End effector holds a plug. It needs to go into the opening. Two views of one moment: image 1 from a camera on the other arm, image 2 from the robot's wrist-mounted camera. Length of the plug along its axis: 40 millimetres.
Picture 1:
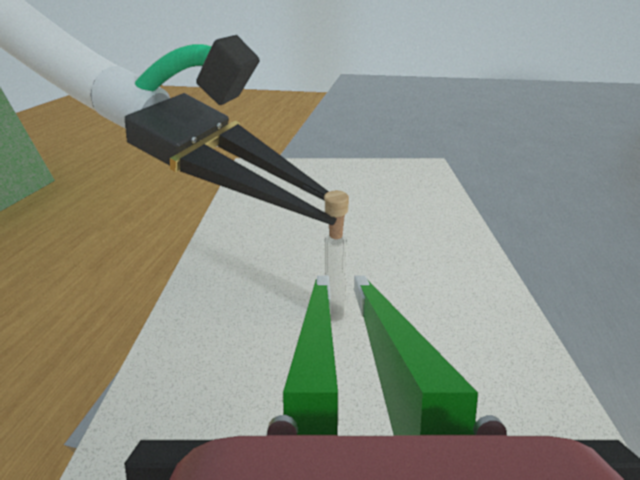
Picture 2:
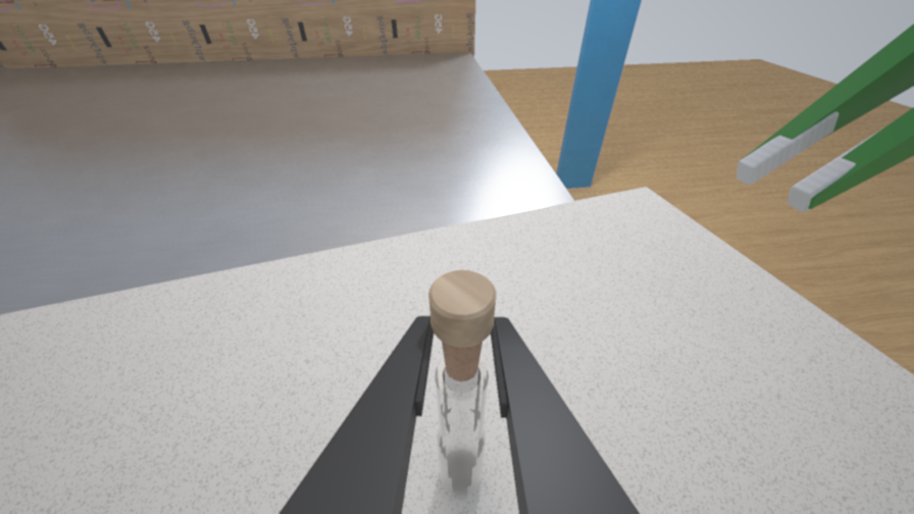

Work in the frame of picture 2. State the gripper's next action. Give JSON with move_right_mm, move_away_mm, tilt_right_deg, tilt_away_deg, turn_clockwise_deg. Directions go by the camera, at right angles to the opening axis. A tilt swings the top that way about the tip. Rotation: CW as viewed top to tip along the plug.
{"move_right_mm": 0.0, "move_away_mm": -0.1, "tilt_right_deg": 0, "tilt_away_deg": 0, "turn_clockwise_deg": 0}
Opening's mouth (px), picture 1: (335, 240)
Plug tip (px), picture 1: (335, 235)
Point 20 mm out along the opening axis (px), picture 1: (336, 221)
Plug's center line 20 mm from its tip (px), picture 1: (336, 216)
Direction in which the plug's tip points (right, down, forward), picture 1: [0.01, 0.78, 0.62]
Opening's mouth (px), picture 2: (461, 374)
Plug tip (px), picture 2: (461, 366)
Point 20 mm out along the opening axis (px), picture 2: (461, 342)
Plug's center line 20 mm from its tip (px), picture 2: (462, 332)
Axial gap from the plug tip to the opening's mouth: 5.3 mm
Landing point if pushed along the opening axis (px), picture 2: (461, 374)
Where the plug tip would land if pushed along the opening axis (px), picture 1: (335, 240)
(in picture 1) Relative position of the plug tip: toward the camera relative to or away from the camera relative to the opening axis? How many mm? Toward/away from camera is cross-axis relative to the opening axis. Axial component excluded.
0.0 mm
